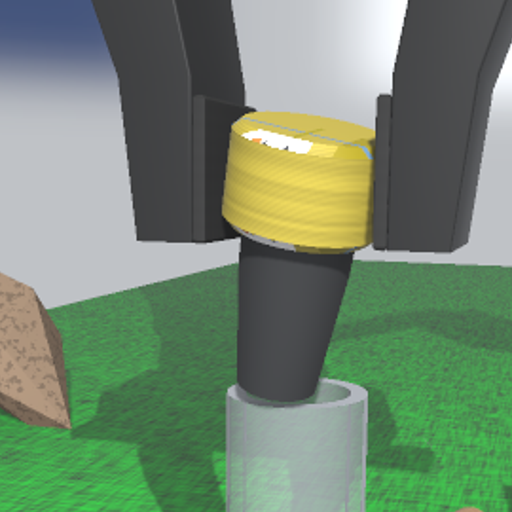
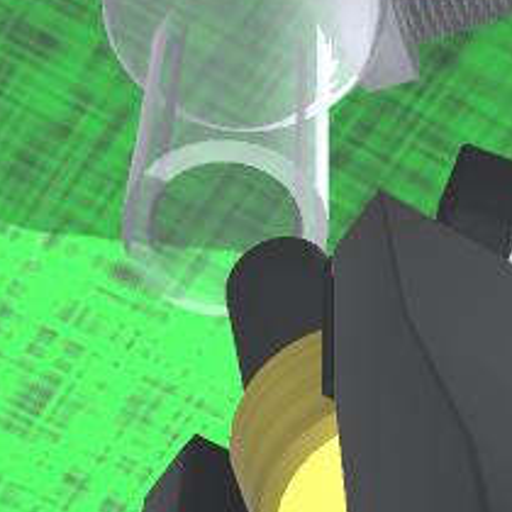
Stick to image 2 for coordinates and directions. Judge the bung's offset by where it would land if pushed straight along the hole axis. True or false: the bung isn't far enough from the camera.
False
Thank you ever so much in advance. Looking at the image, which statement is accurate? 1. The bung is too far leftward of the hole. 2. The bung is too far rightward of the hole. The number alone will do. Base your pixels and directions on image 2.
2
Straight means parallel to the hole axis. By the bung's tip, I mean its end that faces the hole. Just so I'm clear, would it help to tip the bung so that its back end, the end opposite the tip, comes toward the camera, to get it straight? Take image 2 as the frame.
No
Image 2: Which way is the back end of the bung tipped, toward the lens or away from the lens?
Toward the lens
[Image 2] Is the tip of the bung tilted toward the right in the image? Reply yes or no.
no
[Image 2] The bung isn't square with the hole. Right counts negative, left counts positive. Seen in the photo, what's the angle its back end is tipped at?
-15°
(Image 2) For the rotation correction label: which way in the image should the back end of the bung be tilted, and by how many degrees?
Left, 15°
